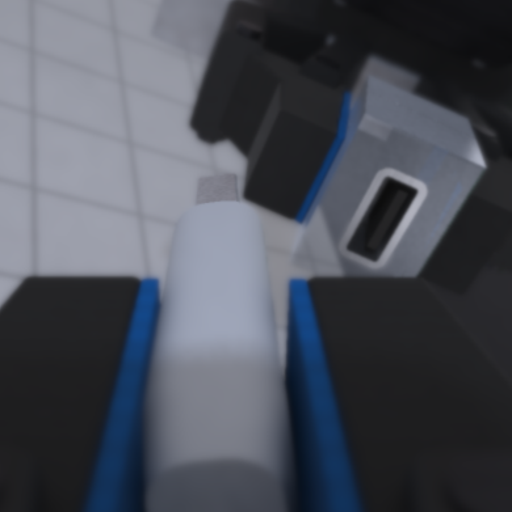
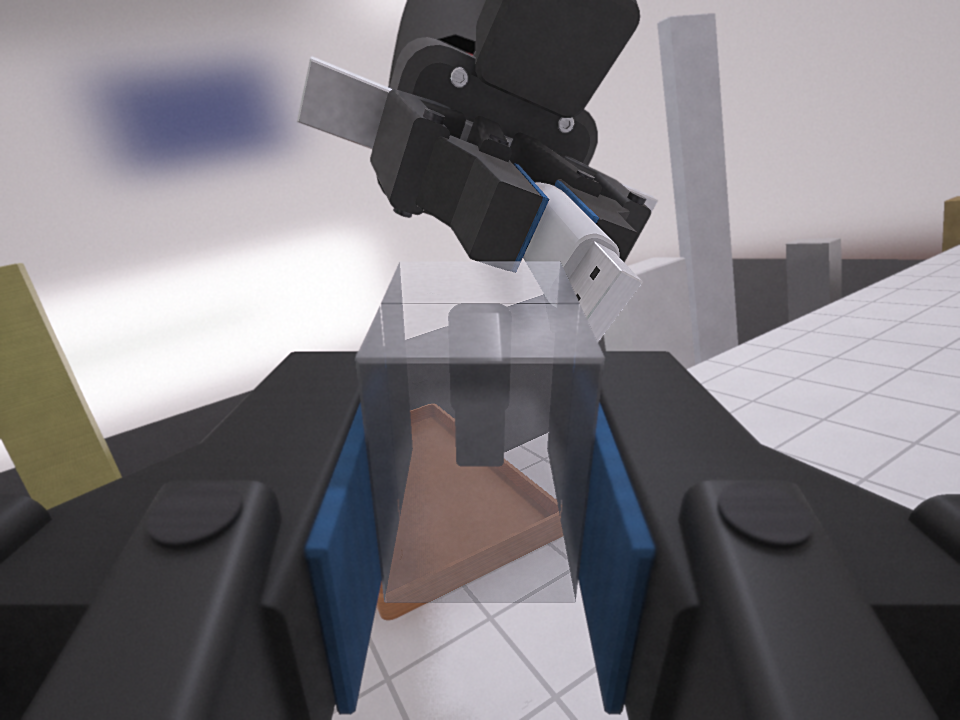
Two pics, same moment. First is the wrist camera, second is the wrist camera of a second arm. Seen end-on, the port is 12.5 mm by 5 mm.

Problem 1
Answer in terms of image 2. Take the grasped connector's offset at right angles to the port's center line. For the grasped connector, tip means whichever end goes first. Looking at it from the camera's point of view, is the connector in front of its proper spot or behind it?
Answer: behind

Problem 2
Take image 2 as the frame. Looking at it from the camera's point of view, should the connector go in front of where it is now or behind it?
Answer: front

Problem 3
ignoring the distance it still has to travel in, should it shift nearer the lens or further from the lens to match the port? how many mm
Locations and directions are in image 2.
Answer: nearer the lens, 7 mm

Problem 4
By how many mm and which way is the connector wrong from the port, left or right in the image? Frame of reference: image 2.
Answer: 18 mm right

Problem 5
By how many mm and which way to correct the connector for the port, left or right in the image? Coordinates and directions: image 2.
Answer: 18 mm left

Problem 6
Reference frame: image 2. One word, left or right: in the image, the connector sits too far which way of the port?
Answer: right

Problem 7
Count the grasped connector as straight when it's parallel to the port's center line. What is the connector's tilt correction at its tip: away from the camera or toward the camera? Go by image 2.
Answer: The tip needs 9.3° toward the camera.

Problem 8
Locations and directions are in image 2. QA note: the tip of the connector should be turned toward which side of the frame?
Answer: Left
